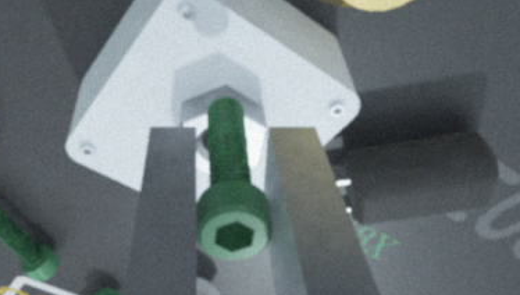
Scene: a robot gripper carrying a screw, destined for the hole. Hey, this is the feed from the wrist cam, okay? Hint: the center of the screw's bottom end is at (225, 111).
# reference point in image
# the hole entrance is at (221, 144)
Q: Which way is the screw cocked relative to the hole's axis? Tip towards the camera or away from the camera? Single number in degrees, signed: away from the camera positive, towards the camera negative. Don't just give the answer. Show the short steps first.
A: If it were straight, the screw would be seen about 36° from end-on
It's seen about 32° from end-on
Its back end leans 36 - 32 = 4° towards the camera, so its tip points away from the camera
Answer: 4

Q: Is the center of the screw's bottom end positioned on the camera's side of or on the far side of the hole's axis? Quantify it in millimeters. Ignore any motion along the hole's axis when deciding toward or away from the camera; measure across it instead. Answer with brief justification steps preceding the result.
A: Tip at (225, 111), hole at (221, 144)
Gap along the axis ≈ 4.3 mm
Pushed straight in, it lands at (224, 99)
Its miss has a component of 44.3 px towards the camera
Scale that way ≈ 3.5 px/mm
Offset = 44.3 / 3.5 = 12.7 mm
Answer: Camera's side, 12.7 mm
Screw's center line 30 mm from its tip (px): (232, 203)
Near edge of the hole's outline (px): (220, 128)
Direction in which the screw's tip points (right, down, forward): [0.00, -0.64, 0.77]
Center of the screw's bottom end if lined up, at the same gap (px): (222, 156)
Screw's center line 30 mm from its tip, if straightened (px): (232, 213)
